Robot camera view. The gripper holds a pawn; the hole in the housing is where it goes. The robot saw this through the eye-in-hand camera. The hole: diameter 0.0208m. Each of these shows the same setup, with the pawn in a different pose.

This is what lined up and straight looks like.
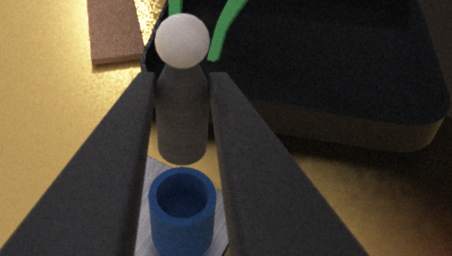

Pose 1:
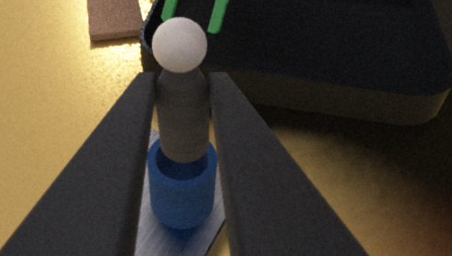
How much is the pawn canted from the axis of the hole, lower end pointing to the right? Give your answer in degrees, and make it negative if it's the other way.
2

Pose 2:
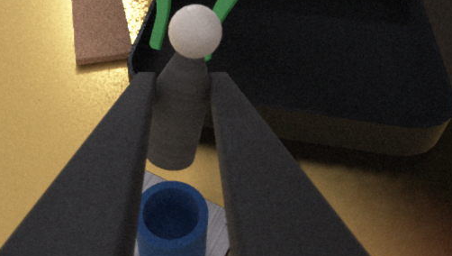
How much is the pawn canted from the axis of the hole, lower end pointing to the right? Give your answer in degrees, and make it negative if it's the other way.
-11

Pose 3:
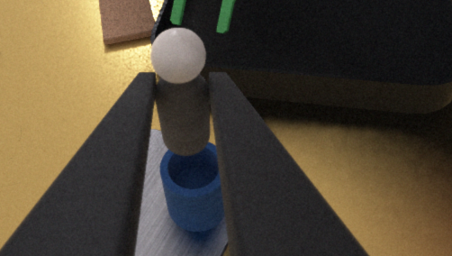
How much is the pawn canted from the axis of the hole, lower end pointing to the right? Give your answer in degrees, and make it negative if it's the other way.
-1

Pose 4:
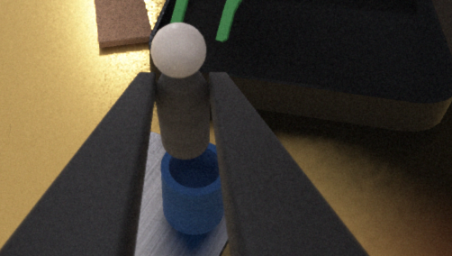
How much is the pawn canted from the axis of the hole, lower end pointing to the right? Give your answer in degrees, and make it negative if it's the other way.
3

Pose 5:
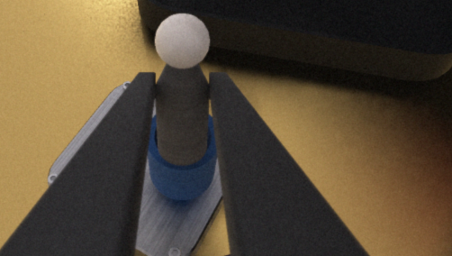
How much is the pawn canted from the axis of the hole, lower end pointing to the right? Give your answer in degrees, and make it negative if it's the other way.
1
